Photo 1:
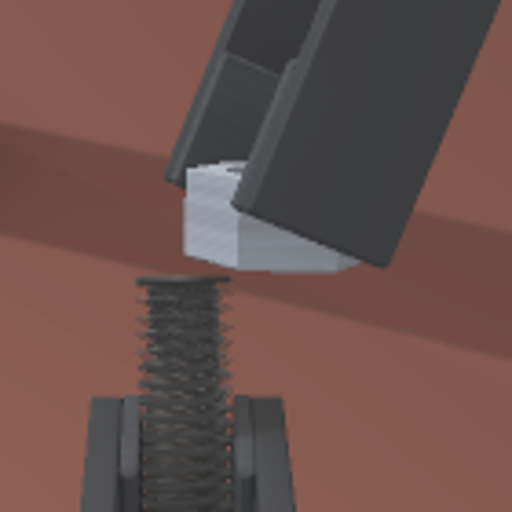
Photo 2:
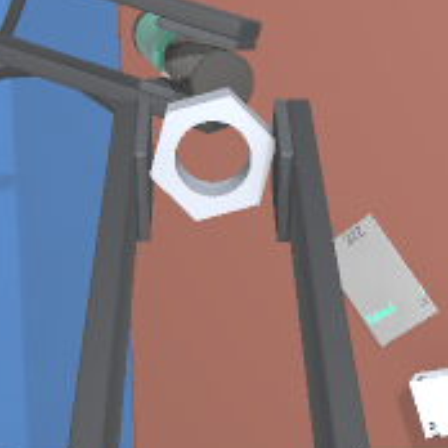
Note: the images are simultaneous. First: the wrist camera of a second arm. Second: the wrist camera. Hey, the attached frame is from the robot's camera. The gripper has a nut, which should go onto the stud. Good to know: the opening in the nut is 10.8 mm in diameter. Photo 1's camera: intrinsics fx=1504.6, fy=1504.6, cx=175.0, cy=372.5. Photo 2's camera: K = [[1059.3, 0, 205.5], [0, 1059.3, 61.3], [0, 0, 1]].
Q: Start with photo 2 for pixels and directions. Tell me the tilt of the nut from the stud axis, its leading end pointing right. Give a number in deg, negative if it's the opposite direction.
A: +10

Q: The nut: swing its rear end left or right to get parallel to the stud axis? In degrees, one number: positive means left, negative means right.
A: -10

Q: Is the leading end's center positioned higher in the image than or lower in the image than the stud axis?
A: lower

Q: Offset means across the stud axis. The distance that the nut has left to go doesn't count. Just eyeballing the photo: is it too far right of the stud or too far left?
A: It's too far left.

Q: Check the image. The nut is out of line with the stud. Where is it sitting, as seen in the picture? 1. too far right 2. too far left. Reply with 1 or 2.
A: 2
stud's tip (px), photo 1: (183, 276)
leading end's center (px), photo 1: (279, 258)
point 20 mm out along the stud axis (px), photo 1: (180, 68)
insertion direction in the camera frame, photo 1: [0.01, 1.00, 0.06]
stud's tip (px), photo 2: (223, 83)
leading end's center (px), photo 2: (212, 146)
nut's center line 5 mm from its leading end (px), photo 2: (212, 153)
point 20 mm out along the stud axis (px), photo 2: (253, 107)
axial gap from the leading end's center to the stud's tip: 2 mm
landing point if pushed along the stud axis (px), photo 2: (210, 144)
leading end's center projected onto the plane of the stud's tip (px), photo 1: (279, 275)
